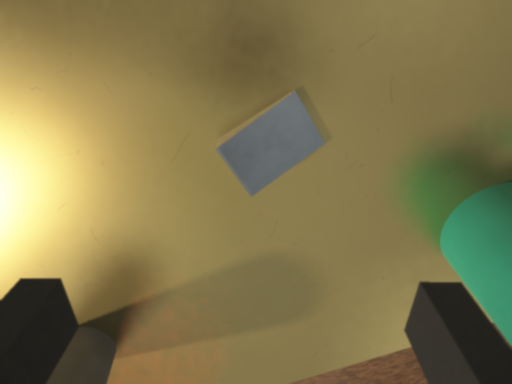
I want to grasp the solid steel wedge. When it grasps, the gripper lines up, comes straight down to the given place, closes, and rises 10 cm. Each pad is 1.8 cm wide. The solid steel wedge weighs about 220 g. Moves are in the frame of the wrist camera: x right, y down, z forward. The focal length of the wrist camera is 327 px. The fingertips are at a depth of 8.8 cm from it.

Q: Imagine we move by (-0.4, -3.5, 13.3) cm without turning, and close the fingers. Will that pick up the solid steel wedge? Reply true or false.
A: false
